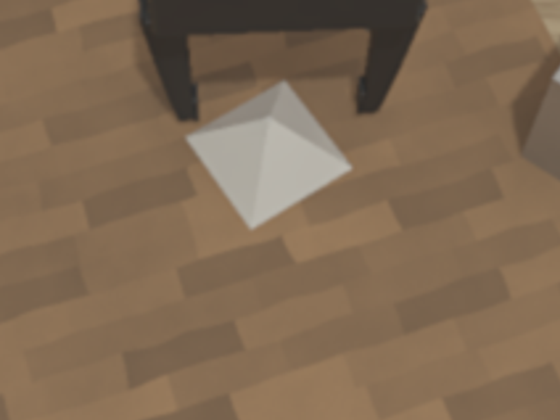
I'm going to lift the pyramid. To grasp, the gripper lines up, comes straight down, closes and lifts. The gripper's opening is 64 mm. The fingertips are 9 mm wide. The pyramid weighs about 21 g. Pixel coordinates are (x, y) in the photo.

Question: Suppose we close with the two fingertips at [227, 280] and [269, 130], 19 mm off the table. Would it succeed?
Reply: No
